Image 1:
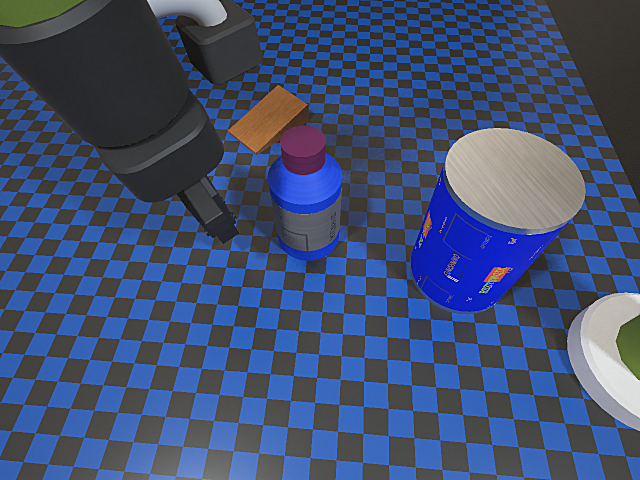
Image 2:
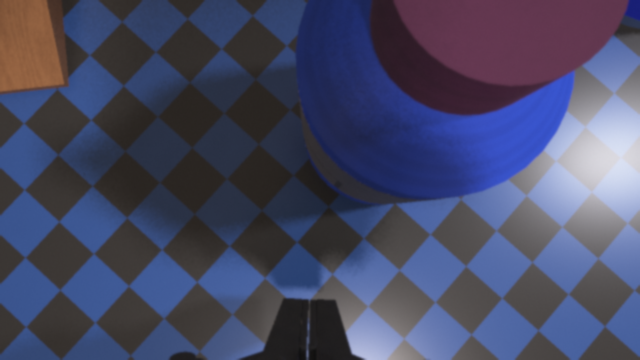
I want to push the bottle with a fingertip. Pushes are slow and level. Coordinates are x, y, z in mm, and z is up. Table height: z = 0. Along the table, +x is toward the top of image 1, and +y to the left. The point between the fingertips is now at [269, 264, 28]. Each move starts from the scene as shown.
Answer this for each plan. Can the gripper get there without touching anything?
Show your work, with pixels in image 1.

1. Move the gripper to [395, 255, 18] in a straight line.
Path of the gripper's tip: [226, 232] to [255, 128]
Height above the table: 28 mm to 18 mm
Nothing is in the way.
Answer: Yes.

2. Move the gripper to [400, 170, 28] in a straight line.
Path of the gripper's tip: [226, 232] to [344, 115]
Height above the table: 28 mm to 28 mm
After 33 mm, a finger hits the bottle at [269, 185].
Answer: No.
